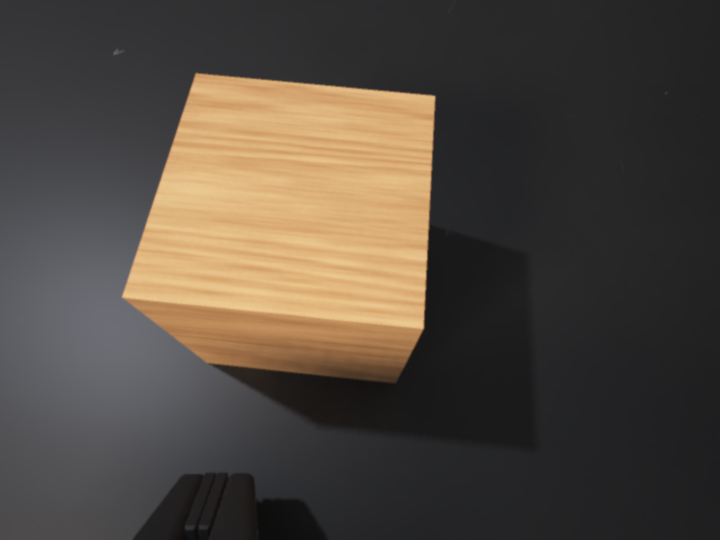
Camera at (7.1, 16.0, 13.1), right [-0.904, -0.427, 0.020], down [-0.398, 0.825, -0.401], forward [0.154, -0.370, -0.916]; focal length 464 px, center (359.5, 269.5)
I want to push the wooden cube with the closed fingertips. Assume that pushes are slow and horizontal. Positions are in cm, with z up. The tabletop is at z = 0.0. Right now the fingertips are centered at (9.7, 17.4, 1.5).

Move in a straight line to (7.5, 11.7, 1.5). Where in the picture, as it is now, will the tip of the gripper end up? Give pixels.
(406, 304)

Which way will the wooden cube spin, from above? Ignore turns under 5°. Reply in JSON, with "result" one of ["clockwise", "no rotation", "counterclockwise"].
{"result": "counterclockwise"}

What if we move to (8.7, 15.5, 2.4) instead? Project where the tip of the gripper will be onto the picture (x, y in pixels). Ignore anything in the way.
(293, 417)
